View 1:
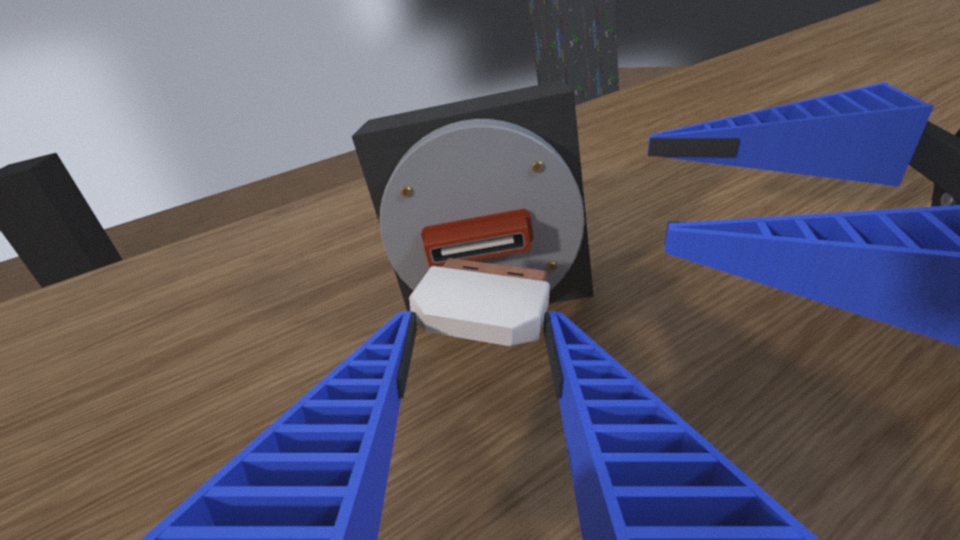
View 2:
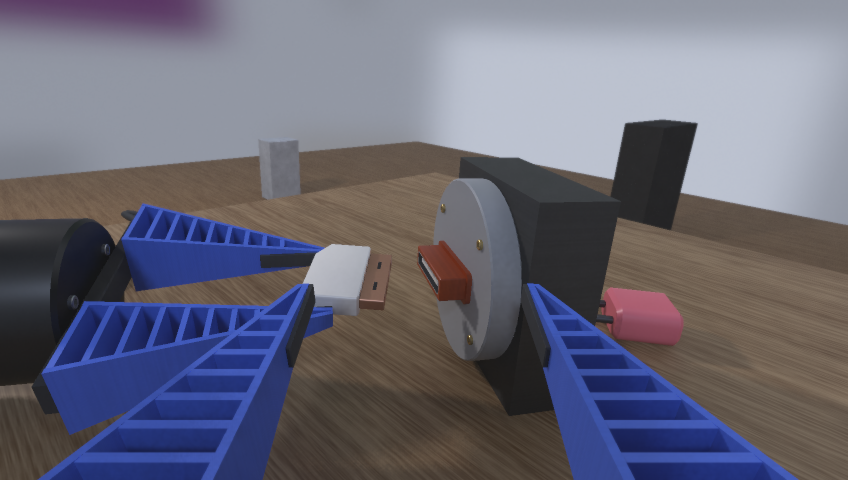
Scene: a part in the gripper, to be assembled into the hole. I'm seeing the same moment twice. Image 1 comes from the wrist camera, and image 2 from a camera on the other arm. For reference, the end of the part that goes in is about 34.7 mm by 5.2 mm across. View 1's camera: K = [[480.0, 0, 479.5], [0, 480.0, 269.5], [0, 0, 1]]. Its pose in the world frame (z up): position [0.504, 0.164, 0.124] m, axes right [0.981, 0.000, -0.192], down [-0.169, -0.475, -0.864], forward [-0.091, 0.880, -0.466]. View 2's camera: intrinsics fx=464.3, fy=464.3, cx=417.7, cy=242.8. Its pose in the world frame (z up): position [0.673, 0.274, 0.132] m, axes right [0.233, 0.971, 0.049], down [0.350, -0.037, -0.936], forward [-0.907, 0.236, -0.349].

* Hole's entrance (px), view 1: (477, 248)
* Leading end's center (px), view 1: (495, 270)
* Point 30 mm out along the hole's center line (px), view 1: (476, 288)
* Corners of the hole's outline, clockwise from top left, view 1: (430, 249), (522, 233), (524, 246), (433, 262)
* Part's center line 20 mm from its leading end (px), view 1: (480, 302)
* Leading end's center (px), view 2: (388, 280)
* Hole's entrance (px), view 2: (427, 271)
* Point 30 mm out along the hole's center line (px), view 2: (361, 274)
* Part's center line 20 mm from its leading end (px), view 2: (342, 277)
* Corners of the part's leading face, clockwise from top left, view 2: (392, 254), (391, 263), (383, 311), (384, 301)
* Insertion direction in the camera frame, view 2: [0.97, -0.04, 0.24]
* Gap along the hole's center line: 0.019 m
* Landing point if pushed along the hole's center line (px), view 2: (431, 278)
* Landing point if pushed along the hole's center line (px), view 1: (494, 246)

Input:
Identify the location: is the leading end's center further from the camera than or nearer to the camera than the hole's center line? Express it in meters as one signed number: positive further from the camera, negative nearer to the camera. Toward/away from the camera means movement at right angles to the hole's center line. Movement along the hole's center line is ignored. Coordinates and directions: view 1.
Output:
-0.001

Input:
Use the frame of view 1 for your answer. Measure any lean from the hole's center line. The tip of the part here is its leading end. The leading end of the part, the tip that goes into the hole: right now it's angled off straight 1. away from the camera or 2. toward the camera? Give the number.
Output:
2

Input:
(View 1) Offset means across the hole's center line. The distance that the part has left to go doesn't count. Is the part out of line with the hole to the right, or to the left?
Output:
right

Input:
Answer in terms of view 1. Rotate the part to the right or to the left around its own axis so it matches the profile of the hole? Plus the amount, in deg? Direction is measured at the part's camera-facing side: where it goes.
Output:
11.1° left

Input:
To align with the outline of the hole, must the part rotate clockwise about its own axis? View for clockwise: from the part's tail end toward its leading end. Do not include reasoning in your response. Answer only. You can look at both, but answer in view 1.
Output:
No
